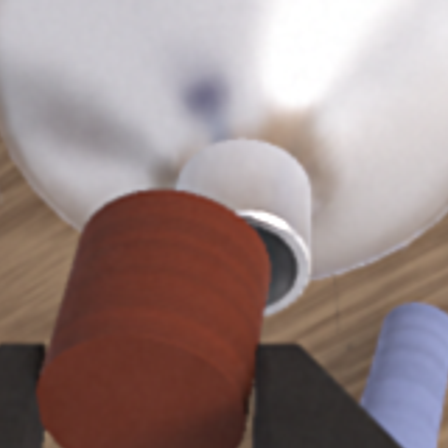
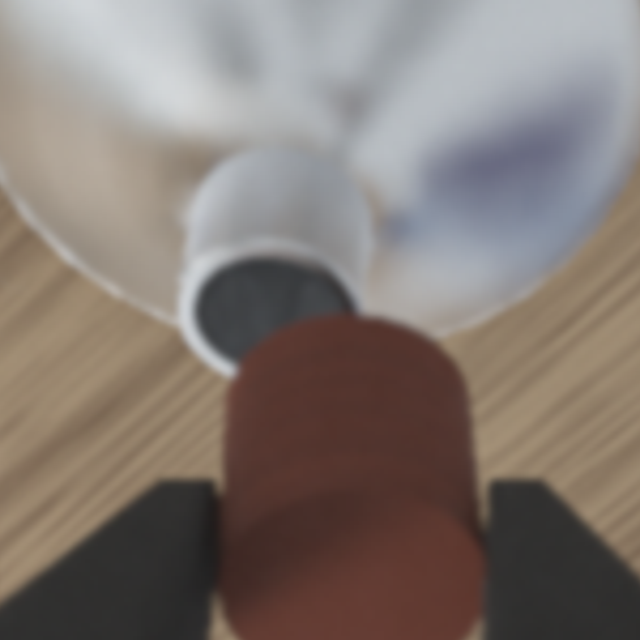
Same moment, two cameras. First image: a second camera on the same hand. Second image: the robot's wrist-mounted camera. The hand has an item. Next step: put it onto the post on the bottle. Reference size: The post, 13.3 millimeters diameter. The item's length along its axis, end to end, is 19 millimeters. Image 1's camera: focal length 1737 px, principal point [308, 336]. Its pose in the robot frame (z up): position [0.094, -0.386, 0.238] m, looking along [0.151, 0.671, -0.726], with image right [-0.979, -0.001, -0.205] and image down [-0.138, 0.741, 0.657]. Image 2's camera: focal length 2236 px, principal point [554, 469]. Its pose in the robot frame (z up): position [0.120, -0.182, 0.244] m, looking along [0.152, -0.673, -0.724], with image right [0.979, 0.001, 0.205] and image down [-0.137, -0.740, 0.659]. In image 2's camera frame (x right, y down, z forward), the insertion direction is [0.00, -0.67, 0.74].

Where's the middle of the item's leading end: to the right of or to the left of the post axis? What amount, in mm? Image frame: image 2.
6.4 mm right
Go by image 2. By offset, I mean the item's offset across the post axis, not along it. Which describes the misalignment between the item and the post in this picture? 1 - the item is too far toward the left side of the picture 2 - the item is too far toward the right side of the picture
2
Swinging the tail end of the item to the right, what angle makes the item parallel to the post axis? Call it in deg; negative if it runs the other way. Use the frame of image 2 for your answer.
-5
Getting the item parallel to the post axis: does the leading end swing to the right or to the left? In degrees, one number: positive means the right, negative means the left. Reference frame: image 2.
+5
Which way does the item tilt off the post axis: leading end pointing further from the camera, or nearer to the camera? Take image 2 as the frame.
further
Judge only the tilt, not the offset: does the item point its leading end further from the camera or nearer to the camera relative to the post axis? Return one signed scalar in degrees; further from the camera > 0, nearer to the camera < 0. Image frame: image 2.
+3
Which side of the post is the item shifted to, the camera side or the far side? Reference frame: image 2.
The far side, 3.7 mm.
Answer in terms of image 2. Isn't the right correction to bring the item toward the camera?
Yes
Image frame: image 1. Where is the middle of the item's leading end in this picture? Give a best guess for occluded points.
[174, 262]
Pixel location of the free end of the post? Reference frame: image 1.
[240, 268]
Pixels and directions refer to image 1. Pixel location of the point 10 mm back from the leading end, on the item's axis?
[157, 339]
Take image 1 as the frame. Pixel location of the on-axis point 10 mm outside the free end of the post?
[237, 340]
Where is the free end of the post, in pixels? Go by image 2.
[268, 316]
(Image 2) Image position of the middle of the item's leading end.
[348, 410]
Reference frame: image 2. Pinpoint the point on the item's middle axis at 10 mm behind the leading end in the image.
[351, 502]
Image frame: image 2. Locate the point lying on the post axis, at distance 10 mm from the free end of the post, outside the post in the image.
[254, 408]
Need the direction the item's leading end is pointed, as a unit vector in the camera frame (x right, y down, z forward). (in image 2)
[-0.09, -0.65, 0.76]
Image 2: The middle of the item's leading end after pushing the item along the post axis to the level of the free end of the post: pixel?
[352, 367]
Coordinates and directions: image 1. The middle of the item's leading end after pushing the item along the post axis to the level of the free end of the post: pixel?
[177, 229]
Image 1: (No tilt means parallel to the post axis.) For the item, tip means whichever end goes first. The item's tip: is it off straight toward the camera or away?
Toward, by 2°.
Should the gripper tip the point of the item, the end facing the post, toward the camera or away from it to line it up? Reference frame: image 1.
Away from it
